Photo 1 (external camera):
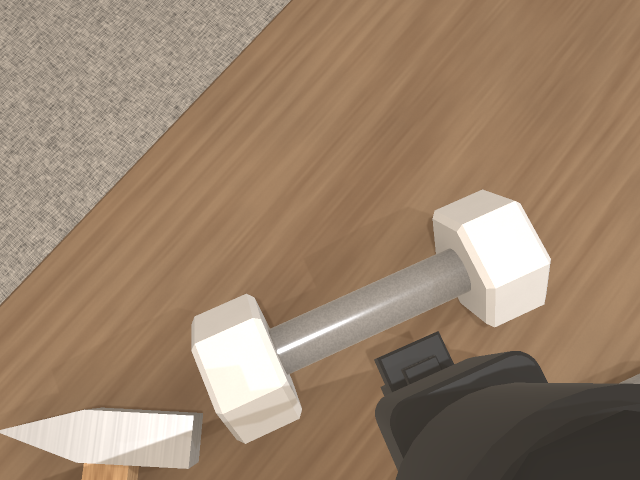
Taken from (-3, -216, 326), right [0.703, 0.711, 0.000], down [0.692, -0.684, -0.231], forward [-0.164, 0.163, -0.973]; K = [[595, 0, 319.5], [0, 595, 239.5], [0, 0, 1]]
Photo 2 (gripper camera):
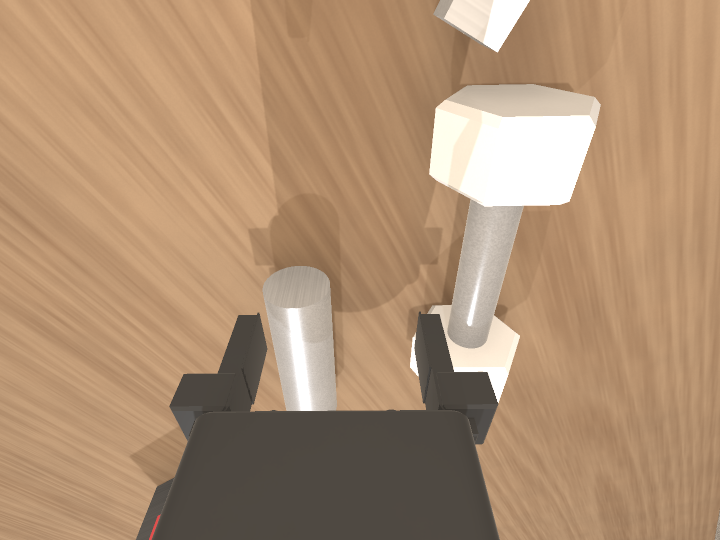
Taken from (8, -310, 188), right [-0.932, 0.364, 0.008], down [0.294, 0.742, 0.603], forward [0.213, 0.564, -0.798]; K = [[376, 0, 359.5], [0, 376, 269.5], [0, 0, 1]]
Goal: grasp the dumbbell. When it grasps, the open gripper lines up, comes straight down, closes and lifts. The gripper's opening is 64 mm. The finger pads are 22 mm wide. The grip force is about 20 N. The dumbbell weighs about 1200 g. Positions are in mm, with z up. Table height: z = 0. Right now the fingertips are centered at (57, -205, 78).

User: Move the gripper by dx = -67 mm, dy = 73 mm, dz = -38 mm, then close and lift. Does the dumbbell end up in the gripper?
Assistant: No

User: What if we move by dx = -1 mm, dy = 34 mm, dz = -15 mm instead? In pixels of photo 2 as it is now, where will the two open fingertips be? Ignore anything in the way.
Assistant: (306, 351) and (433, 351)

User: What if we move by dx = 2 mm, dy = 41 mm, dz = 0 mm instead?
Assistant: (303, 388) and (436, 387)

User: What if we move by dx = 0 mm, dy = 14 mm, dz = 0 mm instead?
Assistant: (280, 352) and (425, 351)

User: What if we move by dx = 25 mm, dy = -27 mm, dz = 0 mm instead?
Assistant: (174, 302) and (337, 302)

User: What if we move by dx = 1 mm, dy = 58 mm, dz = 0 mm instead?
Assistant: (319, 406) and (445, 405)

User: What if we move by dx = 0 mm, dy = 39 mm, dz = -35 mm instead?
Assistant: (312, 330) and (427, 329)

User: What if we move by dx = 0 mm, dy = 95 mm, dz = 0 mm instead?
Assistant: (349, 441) and (463, 440)

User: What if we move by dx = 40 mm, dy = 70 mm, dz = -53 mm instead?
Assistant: (279, 357) and (376, 356)
